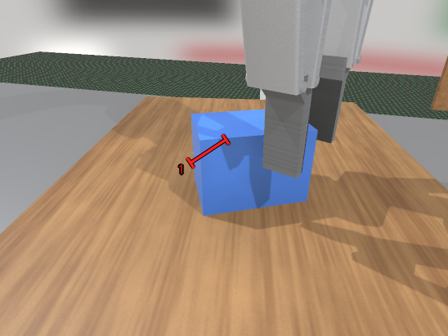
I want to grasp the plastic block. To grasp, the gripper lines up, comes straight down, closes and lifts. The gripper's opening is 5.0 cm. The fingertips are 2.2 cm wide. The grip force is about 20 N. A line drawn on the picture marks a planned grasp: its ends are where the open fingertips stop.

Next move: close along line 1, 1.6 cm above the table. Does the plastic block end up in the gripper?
No
